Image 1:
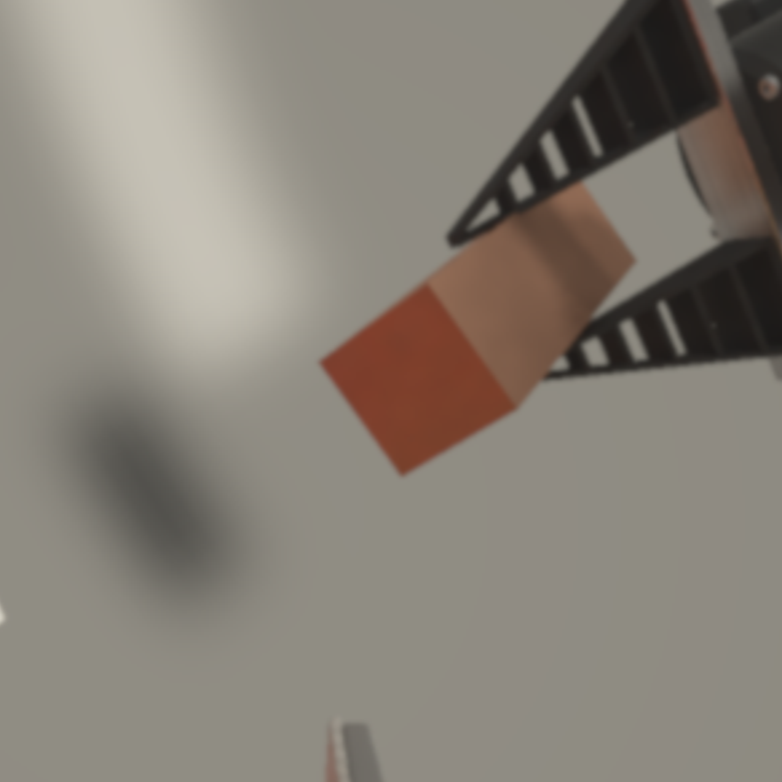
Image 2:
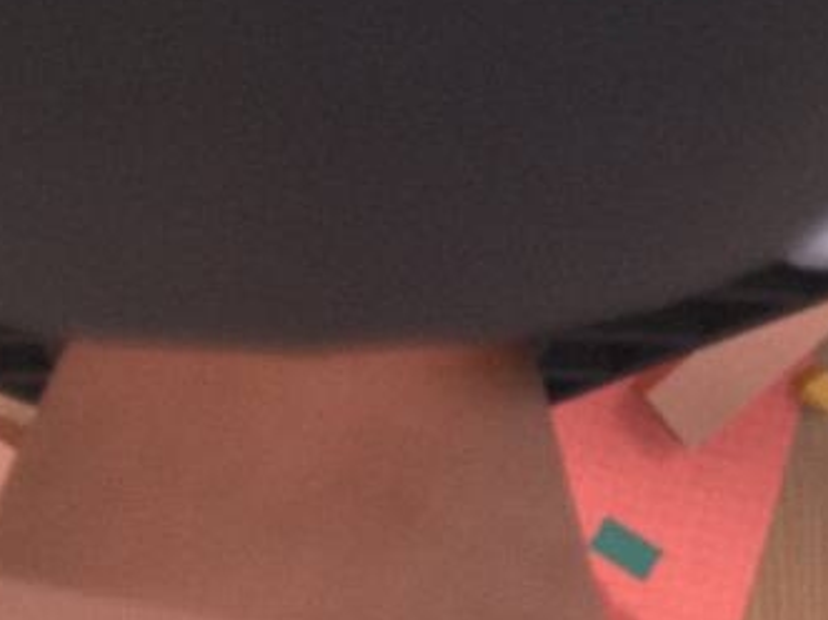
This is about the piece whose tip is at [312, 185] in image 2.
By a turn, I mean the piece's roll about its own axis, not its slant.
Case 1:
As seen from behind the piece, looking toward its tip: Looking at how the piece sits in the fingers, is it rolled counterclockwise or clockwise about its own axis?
clockwise
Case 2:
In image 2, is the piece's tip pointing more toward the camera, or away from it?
away
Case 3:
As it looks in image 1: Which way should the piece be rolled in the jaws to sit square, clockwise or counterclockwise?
clockwise
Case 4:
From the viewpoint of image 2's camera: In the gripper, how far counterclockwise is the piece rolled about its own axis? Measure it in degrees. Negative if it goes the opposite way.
-12
